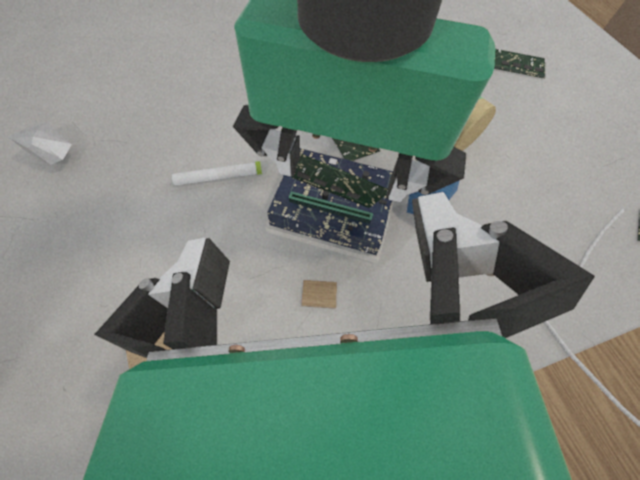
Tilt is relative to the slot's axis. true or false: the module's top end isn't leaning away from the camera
true
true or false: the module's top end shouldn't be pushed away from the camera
false
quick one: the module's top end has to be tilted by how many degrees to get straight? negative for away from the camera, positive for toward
-14.0°
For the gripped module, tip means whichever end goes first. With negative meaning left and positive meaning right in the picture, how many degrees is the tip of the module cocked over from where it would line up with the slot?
-13.9°
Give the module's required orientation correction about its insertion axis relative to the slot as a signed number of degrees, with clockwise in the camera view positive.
1.6°
